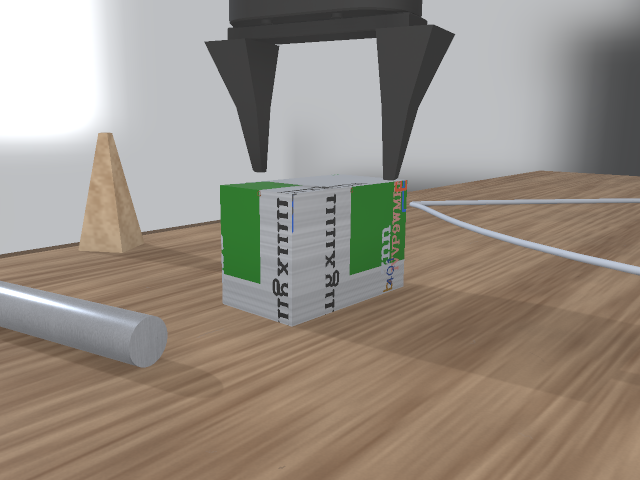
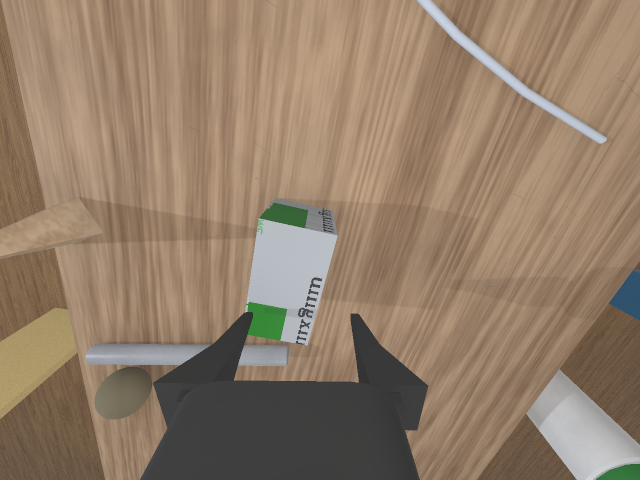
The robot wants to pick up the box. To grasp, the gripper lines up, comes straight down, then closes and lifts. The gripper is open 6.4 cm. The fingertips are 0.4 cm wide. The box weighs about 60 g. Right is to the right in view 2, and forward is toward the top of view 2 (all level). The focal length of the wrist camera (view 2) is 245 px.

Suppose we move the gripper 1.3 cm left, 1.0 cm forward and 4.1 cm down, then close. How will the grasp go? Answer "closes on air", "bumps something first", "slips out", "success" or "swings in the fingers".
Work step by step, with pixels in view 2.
Open fingertips: (248, 270) and (328, 271)
Their height above the table: 2.2 cm
Way in: clear.
The fingers overlap it by 3.6 cm from their tips.
Width at the pads: 5.0 cm
Once gripped, the pads press on it about 10° from head-on.
Weight: about 60 g
Center of mass: (290, 267), 0.7 cm horizontally from the middle of where it's gripped
The pads can hold that.
Answer: success
